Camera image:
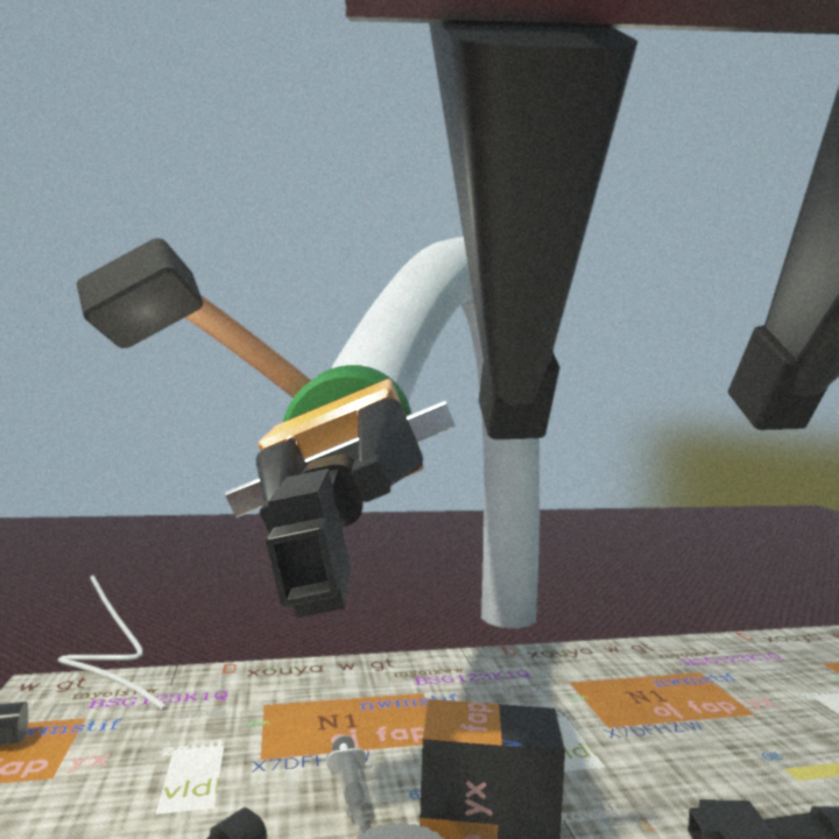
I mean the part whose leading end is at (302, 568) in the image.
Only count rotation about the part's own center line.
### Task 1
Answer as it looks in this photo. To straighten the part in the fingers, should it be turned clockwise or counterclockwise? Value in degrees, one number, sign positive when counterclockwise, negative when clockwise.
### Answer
11
